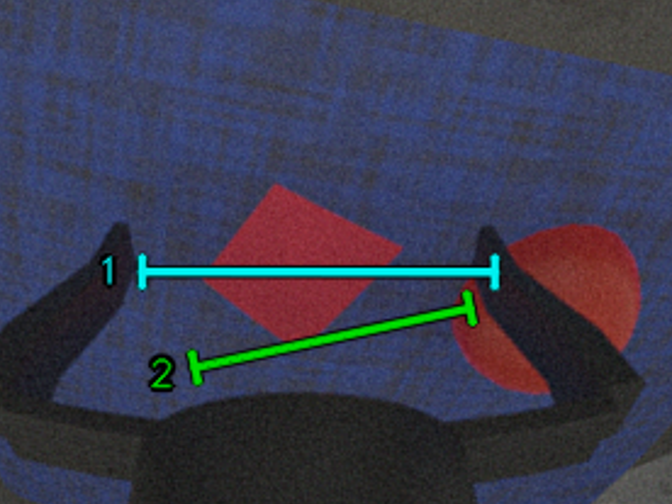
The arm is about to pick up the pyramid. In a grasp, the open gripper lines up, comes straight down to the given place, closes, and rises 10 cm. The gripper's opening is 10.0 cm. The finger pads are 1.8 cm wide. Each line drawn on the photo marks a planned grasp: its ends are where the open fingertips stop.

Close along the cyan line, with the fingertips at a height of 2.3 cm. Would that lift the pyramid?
No
